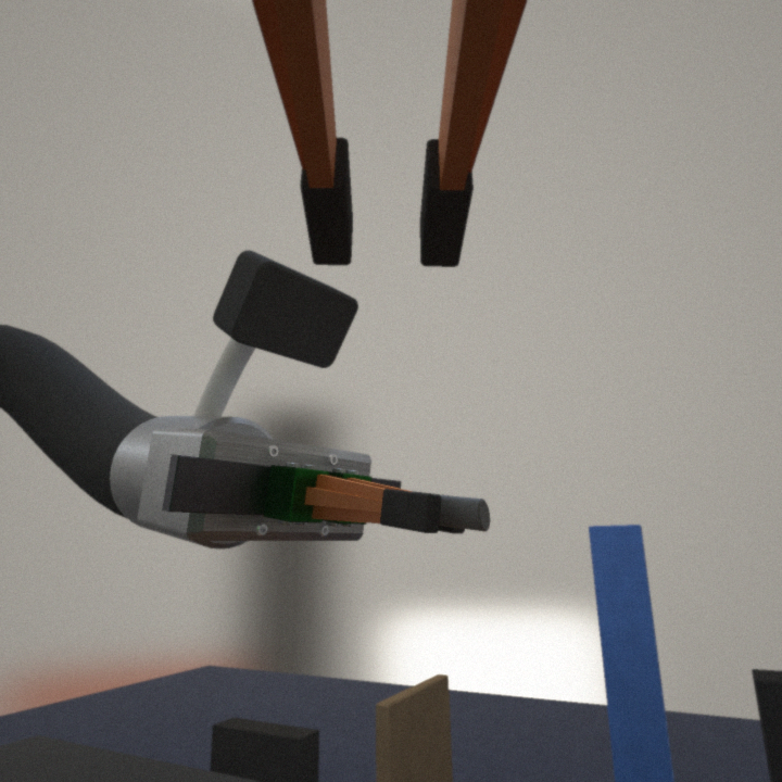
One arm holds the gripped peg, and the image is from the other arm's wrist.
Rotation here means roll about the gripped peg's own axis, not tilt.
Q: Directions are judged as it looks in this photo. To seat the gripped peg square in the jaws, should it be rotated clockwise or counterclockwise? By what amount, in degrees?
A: clockwise, 25 degrees

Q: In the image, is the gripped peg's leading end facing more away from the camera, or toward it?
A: toward
